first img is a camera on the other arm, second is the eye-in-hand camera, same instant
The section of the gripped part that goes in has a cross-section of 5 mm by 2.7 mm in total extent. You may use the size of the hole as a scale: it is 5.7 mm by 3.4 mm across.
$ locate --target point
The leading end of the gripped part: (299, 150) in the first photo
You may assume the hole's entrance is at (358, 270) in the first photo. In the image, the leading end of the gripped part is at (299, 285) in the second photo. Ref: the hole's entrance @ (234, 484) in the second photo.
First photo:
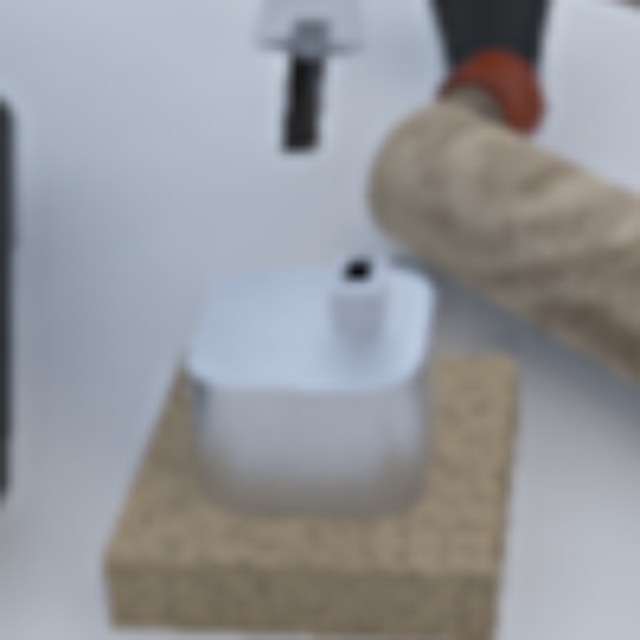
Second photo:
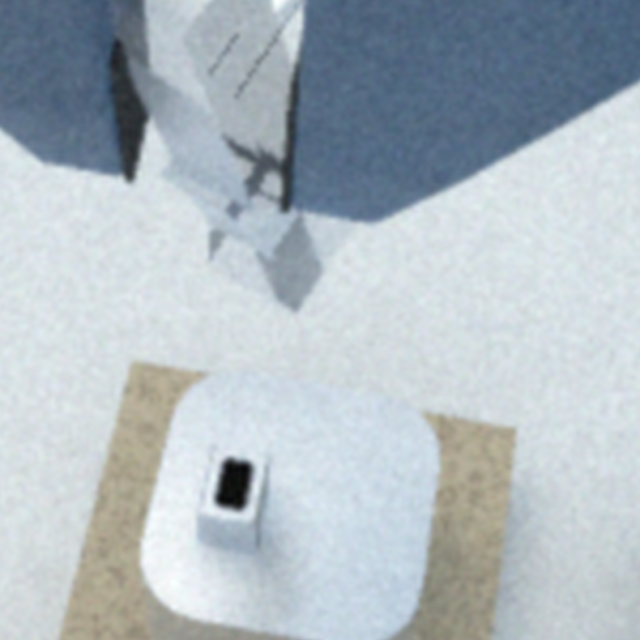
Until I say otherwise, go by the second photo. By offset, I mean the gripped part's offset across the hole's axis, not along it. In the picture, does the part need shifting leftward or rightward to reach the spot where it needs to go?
It needs shifting leftward.

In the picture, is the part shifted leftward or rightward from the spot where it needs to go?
It's shifted rightward.

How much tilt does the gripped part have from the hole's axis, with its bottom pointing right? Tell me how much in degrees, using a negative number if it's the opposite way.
9

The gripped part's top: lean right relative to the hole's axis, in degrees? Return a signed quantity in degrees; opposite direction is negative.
-9

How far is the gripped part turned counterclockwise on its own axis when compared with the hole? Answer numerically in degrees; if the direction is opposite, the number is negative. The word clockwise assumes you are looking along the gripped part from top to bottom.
-23

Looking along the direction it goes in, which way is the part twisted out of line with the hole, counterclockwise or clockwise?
It's twisted 23° clockwise out of line.

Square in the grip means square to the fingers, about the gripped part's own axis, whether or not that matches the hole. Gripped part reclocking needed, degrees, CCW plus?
+22°

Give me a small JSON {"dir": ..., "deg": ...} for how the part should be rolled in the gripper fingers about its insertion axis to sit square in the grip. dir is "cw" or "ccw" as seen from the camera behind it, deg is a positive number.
{"dir": "ccw", "deg": 22}

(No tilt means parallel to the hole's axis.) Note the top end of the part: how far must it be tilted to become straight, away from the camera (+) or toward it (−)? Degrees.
14°

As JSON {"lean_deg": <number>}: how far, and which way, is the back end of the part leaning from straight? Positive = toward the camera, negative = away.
{"lean_deg": 14}

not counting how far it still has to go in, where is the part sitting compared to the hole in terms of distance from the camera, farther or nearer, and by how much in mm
farther, 10.4 mm

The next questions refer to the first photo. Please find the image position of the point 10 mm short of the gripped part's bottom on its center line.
(306, 65)

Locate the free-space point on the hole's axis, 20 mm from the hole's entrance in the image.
(347, 126)

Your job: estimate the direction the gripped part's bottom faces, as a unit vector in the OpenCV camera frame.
[-0.09, 0.98, 0.17]

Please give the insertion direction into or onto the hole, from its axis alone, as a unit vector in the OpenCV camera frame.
[0.07, 0.92, 0.39]

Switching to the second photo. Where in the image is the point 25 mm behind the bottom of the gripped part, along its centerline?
(261, 190)

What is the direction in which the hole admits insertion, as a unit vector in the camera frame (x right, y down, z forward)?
[-0.01, 0.58, 0.81]

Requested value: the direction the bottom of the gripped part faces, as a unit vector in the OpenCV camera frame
[0.16, 0.37, 0.91]

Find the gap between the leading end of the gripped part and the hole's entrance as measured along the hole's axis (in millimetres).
22.1

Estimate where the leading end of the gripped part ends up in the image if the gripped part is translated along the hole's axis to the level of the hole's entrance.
(292, 396)

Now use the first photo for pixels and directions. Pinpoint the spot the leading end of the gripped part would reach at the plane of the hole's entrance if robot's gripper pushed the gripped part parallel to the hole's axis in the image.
(312, 316)
